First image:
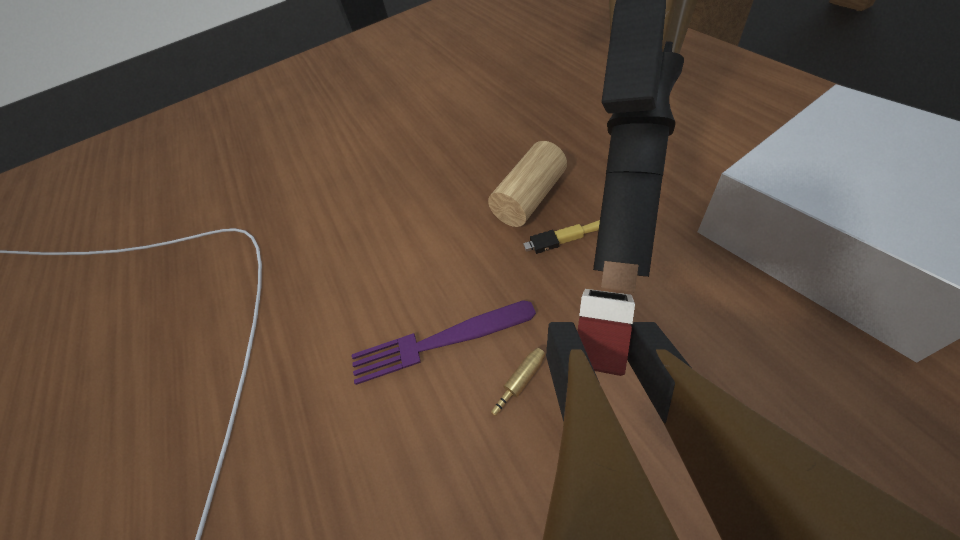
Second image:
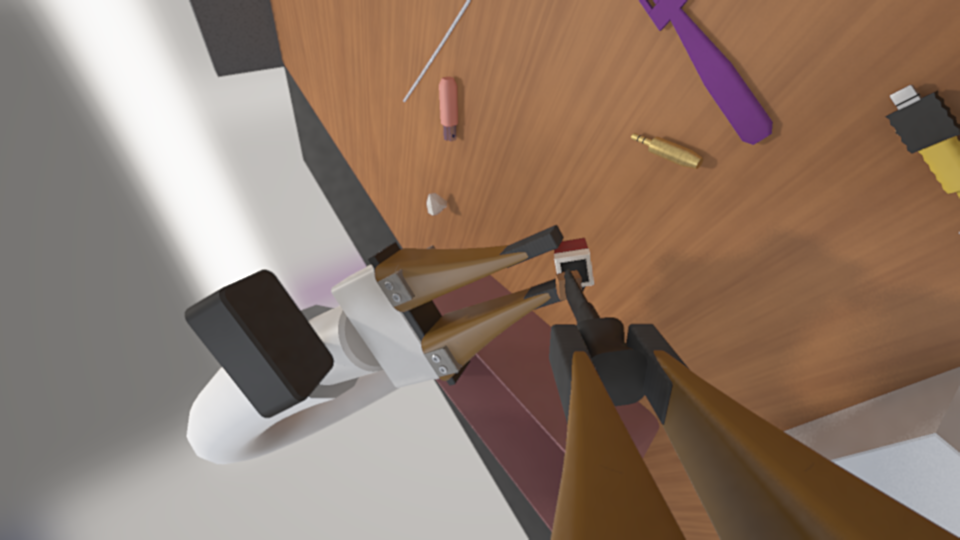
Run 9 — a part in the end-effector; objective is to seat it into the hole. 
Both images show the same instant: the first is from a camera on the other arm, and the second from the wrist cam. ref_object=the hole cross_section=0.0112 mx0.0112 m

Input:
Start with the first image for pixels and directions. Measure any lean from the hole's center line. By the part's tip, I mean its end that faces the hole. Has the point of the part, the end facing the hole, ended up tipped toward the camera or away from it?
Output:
Toward the camera
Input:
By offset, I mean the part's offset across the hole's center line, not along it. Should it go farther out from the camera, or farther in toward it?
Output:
Farther out from the camera, 4.1 mm.
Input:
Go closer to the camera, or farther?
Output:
Farther.
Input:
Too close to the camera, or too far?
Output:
Too close.
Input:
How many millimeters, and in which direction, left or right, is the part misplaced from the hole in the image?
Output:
2.9 mm, right
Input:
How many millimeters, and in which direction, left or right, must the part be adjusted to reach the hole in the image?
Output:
2.9 mm, left
